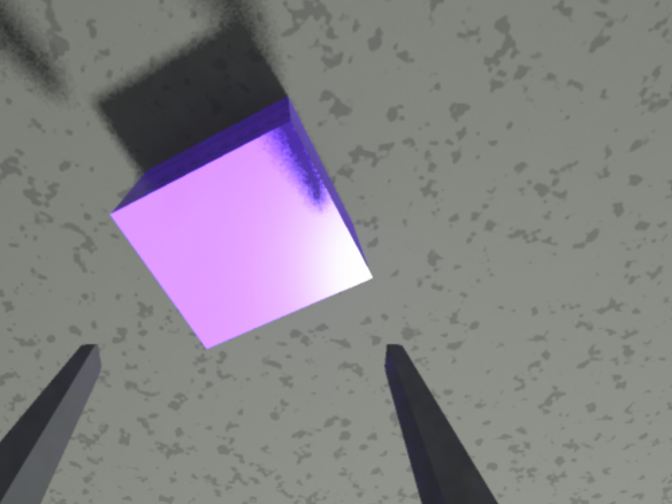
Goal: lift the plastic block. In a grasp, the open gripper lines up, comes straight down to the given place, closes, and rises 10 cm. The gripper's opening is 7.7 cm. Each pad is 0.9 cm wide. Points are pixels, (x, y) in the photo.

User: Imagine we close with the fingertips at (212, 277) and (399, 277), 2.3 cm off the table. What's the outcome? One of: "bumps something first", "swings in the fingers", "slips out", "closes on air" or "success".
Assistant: bumps something first
